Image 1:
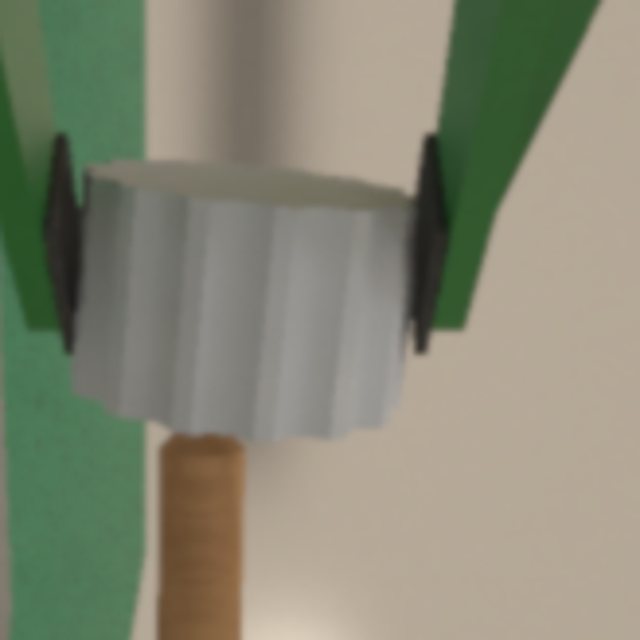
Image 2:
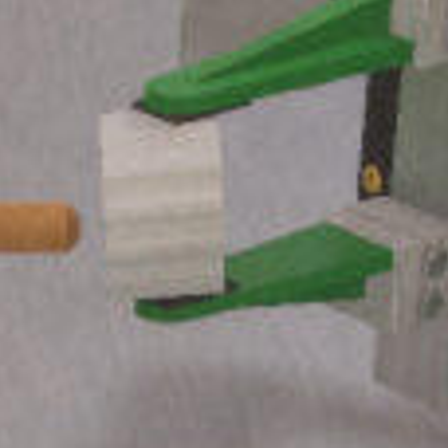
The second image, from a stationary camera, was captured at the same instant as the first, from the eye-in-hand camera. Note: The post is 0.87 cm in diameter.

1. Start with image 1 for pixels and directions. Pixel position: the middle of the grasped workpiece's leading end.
[234, 389]
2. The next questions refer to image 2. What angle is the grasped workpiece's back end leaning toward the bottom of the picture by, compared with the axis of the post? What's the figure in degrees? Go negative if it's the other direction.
-6
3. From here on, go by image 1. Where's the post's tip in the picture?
[202, 427]
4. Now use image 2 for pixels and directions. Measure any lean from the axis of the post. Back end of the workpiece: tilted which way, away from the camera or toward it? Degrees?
Away from the camera, 4°
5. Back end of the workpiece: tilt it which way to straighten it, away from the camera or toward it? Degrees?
Toward the camera, 4°
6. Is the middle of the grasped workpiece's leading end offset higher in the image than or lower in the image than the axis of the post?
Higher
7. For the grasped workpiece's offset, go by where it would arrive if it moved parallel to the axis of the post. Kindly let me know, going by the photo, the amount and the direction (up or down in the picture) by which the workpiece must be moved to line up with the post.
Down, 4 mm
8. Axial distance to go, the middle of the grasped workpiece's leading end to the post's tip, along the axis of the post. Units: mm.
4 mm
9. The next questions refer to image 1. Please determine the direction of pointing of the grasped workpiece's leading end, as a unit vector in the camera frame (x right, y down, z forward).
[-0.09, 0.96, 0.25]
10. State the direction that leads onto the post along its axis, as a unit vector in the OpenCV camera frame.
[-0.02, 0.99, 0.15]
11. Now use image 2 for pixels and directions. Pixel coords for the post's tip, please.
[79, 228]
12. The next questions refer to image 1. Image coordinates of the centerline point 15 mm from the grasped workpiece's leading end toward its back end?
[248, 238]
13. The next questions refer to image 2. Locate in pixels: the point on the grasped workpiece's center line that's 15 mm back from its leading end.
[188, 201]
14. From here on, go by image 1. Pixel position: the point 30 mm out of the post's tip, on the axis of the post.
[208, 122]
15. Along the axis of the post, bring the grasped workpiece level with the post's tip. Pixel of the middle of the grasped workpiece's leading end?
[233, 432]
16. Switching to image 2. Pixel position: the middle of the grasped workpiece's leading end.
[104, 208]
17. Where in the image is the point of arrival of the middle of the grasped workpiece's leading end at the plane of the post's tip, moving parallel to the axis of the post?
[80, 208]
